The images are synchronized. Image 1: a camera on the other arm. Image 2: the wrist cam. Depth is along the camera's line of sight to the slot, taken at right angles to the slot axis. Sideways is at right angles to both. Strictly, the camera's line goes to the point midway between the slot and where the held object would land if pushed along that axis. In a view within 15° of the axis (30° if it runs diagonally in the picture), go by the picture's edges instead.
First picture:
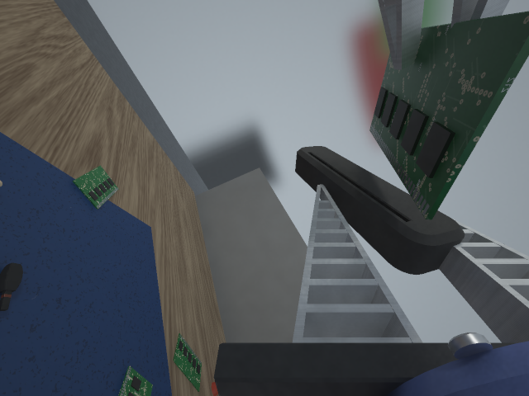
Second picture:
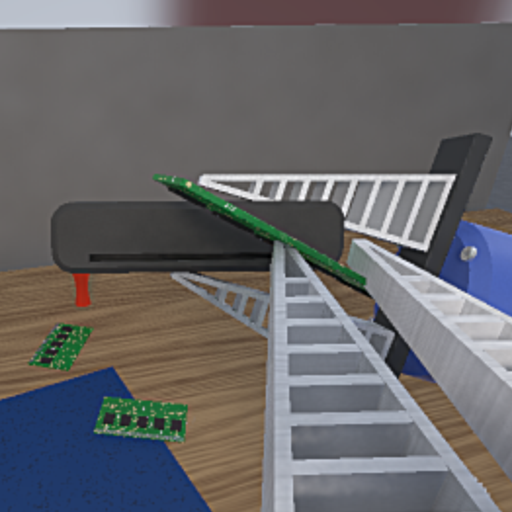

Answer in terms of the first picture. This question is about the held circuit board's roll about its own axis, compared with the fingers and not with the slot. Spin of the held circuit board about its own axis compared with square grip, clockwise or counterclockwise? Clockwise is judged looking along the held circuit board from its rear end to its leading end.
clockwise

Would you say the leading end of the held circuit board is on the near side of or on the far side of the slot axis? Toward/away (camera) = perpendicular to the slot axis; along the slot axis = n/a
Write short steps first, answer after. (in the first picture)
The first picture: leading end at (389, 160), slot at (344, 176)
The second picture: leading end at (260, 234), slot at (203, 257)
Let g be the gap along the axis, d the offset away from the first picture's camera, and s the offset to the right in the first picture
s ≈ 16.4 mm
In the first picture it looks 9.4 mm out along the axis: 0.92 g + 0.4 d - 0.03 s = 9.4
In the second picture it looks 9.6 mm out along the axis: 0.21 g - 0.97 d + 0.14 s = 9.6
Solving: g = 12.8 mm, d = -4.8 mm
So: near side

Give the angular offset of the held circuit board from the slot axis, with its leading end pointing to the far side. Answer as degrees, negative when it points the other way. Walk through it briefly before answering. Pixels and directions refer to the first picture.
If it were straight, the held circuit board would be seen about 72° from end-on
It's seen about 67° from end-on
Its rear end leans 72 - 67 = 5° to the near side, so its leading end points to the far side
So: 5

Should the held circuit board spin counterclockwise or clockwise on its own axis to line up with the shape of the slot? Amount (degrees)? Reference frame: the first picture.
counterclockwise, 28 degrees

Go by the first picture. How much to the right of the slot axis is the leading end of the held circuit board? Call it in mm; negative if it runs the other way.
16.4

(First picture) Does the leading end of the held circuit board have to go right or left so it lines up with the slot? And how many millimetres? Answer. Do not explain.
left, 16.4 mm
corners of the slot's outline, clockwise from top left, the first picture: (308, 152), (311, 152), (407, 218), (403, 219)
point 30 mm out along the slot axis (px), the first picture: (358, 110)
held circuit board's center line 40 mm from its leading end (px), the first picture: (432, 37)
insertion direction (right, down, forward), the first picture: [-0.01, 0.85, 0.52]
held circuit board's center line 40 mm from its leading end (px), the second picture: (323, 259)
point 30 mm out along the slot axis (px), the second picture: (222, 271)
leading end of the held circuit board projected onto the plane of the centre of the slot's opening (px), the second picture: (249, 231)
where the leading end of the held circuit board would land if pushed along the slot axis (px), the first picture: (380, 187)

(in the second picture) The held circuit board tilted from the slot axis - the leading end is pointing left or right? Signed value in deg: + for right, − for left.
-4

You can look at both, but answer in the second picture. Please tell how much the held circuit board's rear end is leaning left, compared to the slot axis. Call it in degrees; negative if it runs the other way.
-4

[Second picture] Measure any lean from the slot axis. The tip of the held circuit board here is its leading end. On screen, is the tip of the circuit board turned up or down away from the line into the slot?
up

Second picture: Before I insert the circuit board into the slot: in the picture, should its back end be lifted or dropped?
Lifted
